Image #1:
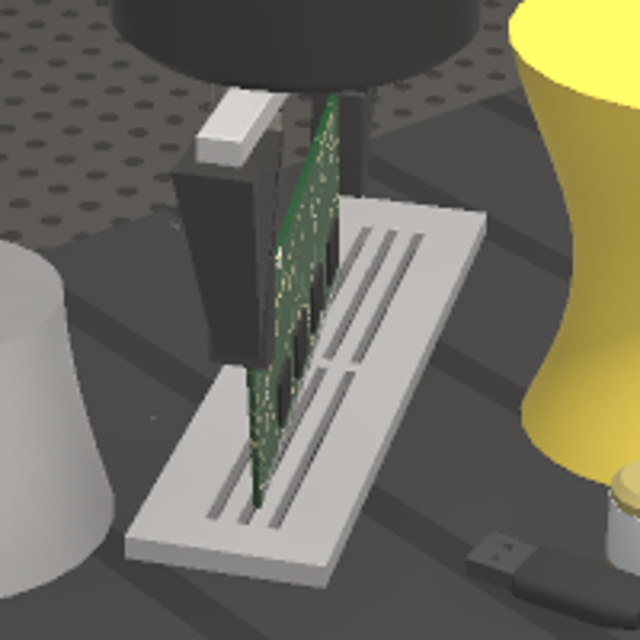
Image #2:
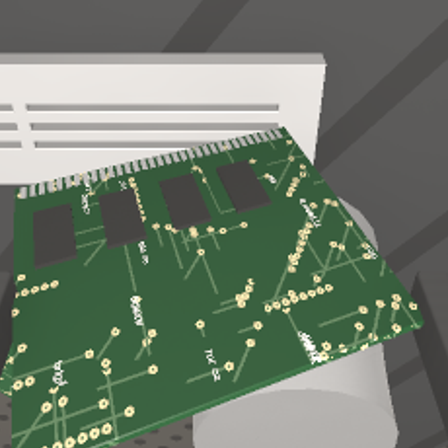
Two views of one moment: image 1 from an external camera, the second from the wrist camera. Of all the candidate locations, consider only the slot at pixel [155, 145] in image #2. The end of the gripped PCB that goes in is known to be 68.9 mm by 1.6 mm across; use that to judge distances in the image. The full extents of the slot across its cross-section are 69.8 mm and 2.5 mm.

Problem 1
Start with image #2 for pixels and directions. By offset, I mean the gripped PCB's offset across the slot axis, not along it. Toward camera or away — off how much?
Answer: 11.2 mm toward the camera.
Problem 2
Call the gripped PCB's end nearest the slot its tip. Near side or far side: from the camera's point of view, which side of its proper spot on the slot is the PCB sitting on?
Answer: Near side
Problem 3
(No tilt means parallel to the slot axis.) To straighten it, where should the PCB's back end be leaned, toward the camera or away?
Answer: It should be leaned away from the camera.
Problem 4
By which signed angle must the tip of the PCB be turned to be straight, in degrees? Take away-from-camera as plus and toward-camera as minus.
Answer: -6.1°
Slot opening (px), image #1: [254, 436]
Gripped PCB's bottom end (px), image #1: [298, 389]
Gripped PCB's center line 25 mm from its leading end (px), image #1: [295, 313]
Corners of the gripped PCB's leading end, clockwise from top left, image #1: [331, 281], [338, 282], [262, 505], [255, 503]
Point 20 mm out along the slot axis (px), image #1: [255, 359]
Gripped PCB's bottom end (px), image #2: [159, 157]
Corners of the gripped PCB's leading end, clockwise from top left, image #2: [20, 186], [279, 127], [279, 132], [21, 192]
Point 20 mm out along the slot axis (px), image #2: [147, 200]
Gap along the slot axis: 16.0 mm
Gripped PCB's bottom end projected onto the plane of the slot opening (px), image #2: [165, 116]
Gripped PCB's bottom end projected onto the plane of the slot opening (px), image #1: [297, 451]
